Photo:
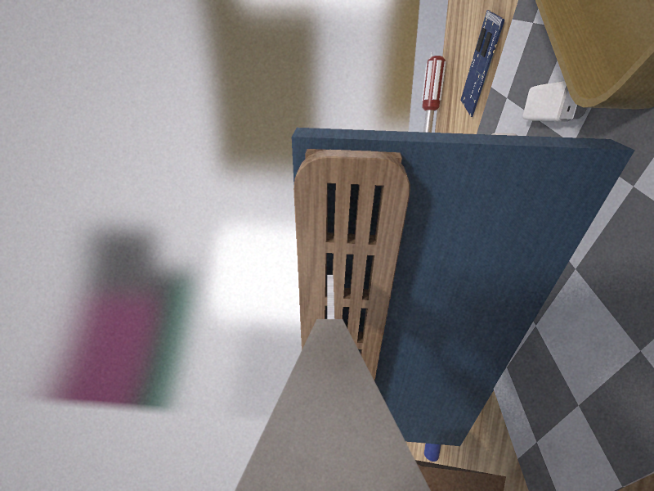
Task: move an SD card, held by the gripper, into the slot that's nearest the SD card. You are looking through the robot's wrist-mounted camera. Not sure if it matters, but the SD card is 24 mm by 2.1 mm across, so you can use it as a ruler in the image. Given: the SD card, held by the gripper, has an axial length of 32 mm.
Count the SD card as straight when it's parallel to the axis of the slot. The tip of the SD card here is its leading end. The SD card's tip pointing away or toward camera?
away
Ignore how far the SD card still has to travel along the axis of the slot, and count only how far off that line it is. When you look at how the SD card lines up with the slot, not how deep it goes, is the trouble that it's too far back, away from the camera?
No
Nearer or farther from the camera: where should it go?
farther
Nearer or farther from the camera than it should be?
nearer
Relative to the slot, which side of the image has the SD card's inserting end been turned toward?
Left
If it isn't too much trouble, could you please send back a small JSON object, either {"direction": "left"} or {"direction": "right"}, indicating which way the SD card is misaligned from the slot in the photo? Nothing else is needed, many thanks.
{"direction": "right"}
